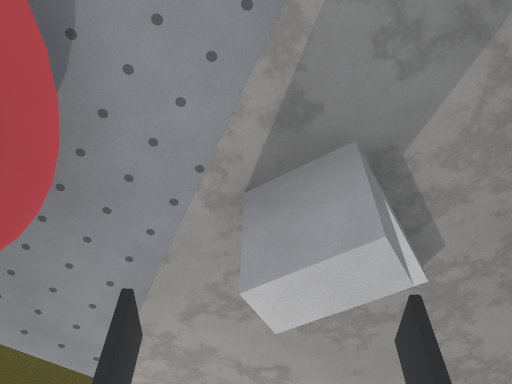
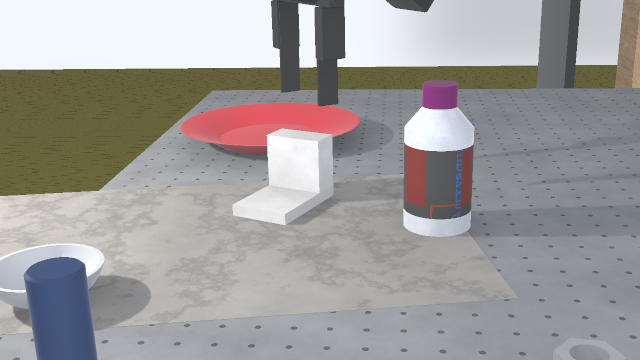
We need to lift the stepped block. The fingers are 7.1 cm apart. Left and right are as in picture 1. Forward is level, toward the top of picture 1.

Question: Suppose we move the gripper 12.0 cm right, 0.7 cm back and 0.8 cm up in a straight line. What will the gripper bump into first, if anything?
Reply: Nothing
